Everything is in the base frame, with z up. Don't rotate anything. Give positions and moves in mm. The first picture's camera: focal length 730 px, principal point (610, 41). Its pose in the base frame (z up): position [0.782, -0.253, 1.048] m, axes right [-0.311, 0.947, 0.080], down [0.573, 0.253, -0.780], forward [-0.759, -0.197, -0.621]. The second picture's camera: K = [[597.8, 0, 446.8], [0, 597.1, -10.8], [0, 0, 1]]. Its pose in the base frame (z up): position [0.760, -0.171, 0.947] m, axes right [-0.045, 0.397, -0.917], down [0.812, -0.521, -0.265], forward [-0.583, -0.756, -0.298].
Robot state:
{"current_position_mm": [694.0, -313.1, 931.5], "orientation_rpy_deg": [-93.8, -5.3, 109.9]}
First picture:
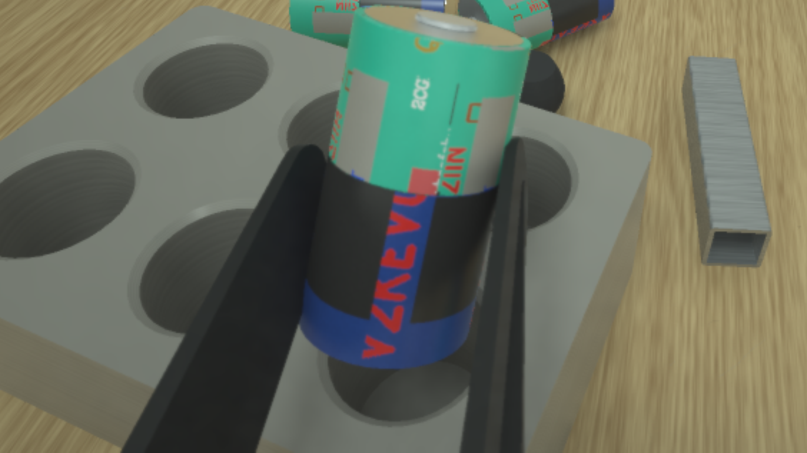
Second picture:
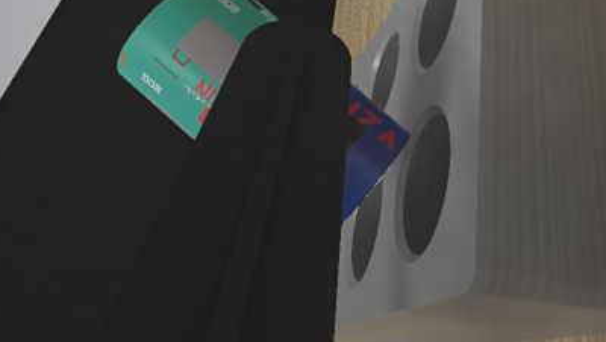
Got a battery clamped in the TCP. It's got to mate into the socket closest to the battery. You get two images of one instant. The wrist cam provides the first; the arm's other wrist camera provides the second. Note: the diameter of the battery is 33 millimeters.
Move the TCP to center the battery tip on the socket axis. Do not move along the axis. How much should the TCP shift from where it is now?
[-4.1, 1.3, 0.0]
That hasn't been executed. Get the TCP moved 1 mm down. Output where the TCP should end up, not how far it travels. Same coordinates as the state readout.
[694.0, -313.1, 930.5]
